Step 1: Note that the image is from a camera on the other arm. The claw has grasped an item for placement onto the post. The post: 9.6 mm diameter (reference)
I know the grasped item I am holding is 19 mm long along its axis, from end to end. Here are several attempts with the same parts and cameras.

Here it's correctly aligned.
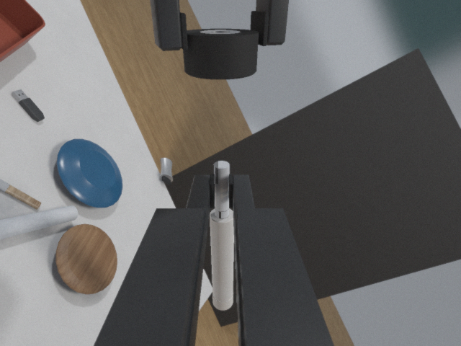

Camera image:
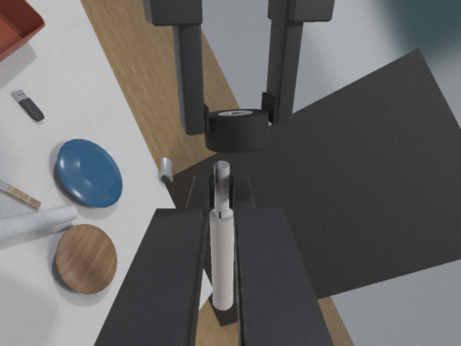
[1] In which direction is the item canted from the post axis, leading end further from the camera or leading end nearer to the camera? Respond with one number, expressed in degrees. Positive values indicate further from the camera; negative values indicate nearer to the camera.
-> -12
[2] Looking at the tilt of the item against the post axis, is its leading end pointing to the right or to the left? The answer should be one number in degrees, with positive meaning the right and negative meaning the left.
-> 4
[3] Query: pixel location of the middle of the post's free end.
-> (221, 164)
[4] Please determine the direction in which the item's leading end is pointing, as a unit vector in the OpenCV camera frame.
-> [0.06, 0.95, 0.31]

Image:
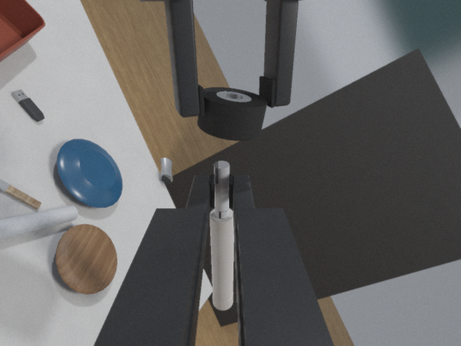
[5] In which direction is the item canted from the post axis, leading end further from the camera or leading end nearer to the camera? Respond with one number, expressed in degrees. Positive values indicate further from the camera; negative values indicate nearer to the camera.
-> -2
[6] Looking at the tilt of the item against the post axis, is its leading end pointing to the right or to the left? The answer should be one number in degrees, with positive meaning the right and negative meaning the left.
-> -8
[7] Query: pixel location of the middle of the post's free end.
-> (221, 164)
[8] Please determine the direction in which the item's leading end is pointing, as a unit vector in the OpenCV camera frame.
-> [-0.14, 0.87, 0.47]

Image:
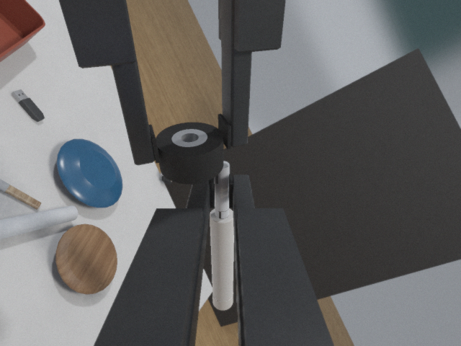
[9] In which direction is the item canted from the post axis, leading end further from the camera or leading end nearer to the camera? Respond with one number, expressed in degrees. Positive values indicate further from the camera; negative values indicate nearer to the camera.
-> 5
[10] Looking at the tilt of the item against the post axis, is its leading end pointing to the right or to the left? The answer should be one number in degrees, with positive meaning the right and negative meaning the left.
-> 1
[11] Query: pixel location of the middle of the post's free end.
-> (221, 164)
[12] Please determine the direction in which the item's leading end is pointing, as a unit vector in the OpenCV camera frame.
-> [0.00, 0.81, 0.58]

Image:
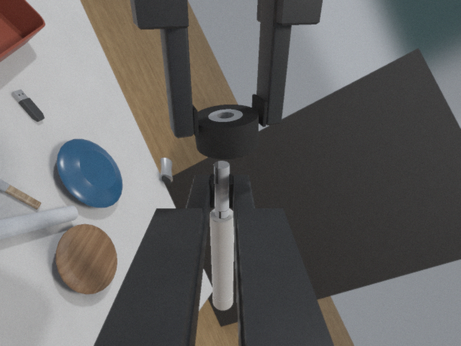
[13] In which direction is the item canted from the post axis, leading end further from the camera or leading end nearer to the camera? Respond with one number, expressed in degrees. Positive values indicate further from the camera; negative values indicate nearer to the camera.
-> 0
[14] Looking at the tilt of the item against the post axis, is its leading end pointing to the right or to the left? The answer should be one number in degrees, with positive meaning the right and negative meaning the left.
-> 4
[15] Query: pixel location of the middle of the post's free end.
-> (221, 164)
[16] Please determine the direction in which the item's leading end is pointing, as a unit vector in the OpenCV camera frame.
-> [0.07, 0.86, 0.51]

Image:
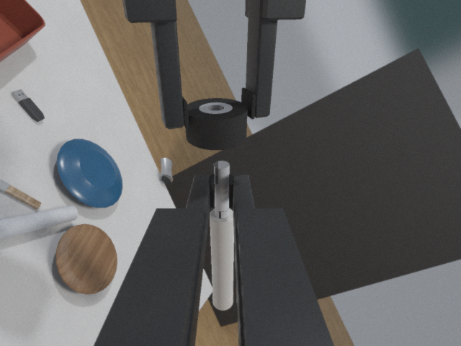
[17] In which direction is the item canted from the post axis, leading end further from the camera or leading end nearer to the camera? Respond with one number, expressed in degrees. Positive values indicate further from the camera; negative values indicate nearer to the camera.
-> 0
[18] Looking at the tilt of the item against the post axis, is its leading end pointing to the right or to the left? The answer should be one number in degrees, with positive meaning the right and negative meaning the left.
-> 0
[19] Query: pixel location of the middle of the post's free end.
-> (221, 164)
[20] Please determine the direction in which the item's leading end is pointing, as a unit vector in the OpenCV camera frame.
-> [0.00, 0.86, 0.51]

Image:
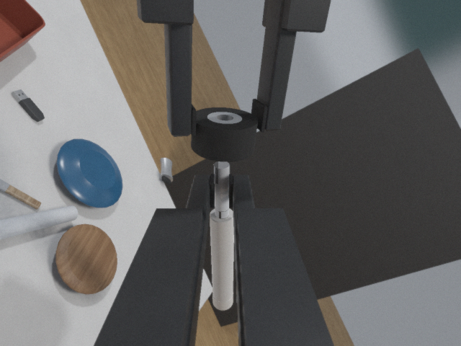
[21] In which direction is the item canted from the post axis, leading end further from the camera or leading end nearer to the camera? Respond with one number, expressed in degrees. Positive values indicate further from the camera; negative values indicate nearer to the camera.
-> -2
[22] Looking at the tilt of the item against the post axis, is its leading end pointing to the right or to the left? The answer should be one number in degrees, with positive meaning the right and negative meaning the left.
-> -4
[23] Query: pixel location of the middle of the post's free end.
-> (221, 164)
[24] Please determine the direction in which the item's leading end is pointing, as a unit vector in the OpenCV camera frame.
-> [-0.07, 0.87, 0.48]

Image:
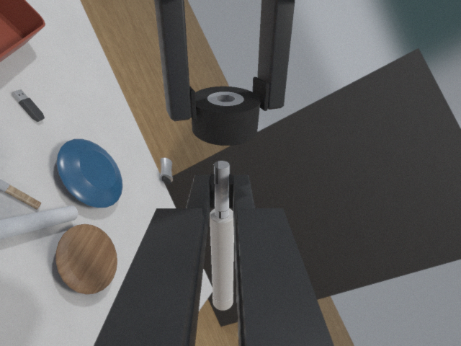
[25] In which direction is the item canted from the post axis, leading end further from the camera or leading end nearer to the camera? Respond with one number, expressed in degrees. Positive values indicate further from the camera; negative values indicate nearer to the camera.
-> 5
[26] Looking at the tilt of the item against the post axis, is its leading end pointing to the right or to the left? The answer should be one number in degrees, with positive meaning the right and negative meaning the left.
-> -1
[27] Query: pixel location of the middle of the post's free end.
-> (221, 164)
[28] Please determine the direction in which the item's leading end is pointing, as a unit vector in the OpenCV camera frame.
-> [-0.03, 0.81, 0.58]
